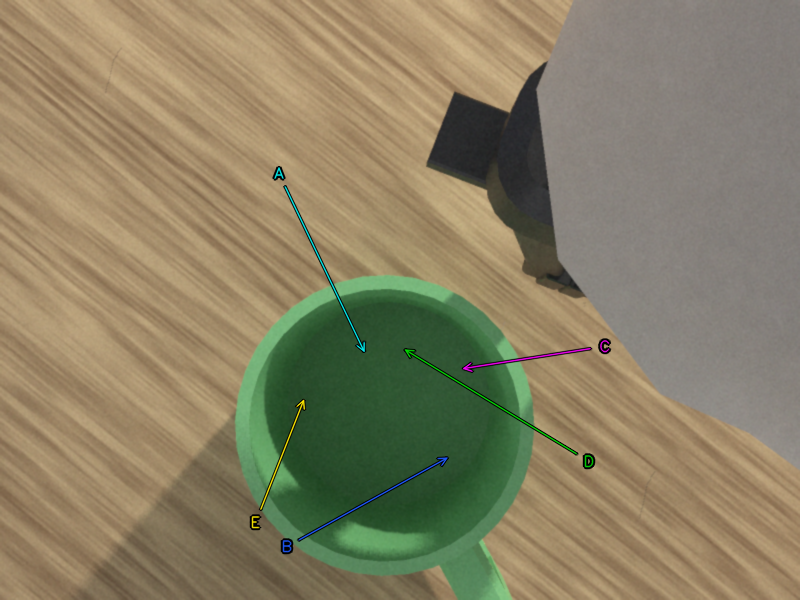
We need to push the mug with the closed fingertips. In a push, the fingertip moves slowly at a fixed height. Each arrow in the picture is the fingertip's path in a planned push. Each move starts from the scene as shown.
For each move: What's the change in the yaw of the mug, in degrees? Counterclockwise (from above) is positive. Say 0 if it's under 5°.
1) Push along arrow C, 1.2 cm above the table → 26
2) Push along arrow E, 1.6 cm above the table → -21
